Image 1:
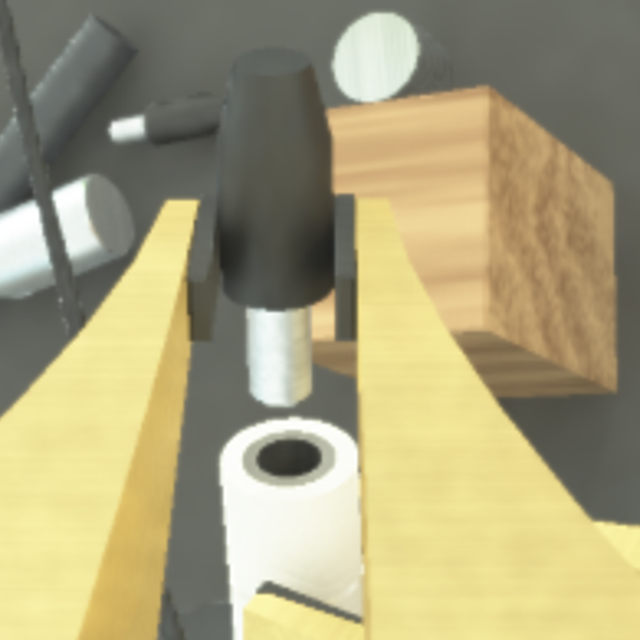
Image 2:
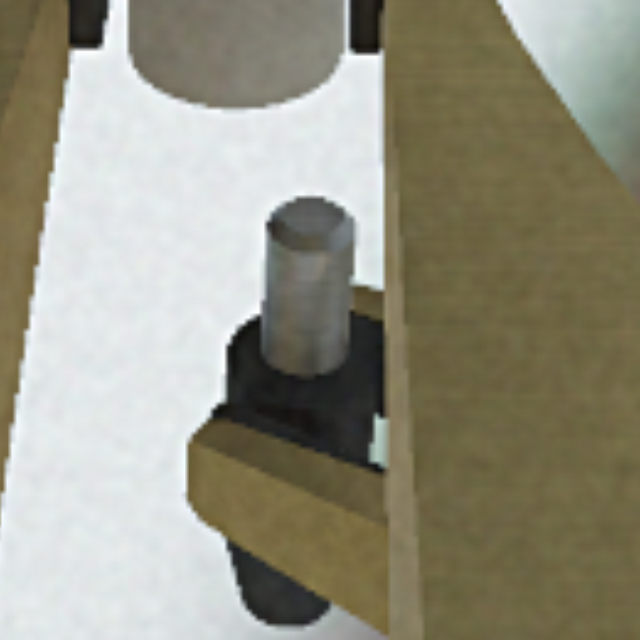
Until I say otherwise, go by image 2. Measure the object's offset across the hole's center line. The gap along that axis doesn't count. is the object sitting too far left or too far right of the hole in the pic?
too far right
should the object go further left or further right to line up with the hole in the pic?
further left
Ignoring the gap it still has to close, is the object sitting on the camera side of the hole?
Yes
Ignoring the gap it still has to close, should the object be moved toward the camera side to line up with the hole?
No
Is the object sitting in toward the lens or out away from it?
in
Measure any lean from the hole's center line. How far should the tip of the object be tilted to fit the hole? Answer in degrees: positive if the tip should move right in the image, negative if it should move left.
-2°
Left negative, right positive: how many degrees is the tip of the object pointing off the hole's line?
2°
